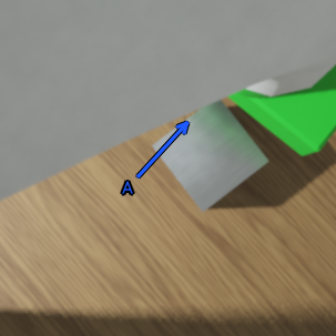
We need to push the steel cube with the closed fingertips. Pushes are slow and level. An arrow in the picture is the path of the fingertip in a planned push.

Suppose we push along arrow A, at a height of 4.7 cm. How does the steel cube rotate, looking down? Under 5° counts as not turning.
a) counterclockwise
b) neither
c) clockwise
c
